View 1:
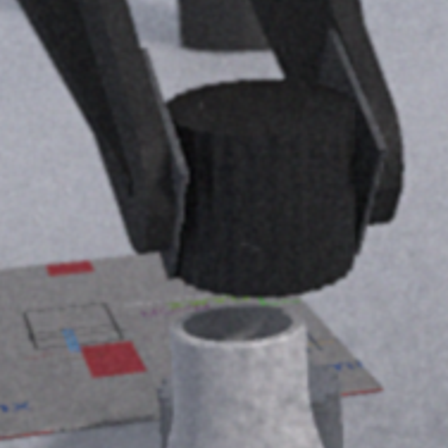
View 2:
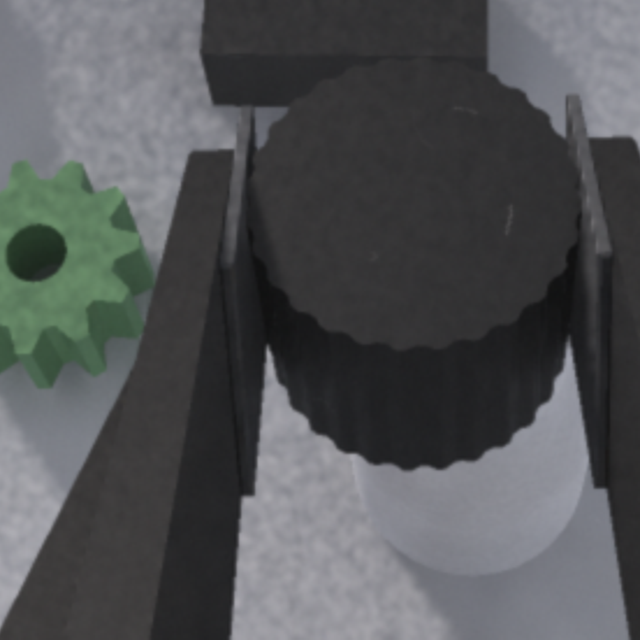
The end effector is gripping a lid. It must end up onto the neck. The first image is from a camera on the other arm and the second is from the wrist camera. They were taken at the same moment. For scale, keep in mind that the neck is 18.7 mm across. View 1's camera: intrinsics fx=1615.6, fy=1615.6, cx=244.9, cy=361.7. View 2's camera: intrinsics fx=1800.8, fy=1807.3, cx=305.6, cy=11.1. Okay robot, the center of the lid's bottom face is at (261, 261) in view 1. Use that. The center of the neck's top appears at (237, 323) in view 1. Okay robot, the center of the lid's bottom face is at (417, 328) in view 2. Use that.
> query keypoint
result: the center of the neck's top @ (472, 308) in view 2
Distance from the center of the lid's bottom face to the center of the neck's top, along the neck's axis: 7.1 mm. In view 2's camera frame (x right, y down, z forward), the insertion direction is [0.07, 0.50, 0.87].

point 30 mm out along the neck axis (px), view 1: (226, 107)
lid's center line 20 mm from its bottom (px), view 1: (259, 123)
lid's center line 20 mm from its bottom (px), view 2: (413, 211)
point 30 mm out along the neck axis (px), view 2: (476, 170)
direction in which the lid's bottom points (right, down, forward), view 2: [0.07, 0.59, 0.80]
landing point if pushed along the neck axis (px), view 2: (418, 355)
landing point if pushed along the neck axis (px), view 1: (263, 310)
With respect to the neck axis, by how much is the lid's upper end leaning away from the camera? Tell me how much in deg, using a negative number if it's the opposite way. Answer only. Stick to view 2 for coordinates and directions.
7
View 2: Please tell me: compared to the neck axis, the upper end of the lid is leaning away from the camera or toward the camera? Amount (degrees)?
away, 7°
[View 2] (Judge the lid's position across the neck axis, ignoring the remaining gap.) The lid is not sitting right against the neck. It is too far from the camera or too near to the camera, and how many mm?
Too near to the camera, by 4.5 mm.
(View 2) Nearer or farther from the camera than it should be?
nearer
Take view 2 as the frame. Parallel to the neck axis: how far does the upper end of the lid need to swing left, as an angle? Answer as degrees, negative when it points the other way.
0
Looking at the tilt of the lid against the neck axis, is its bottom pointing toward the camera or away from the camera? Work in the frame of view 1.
away
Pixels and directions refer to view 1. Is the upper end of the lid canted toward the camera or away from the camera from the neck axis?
toward
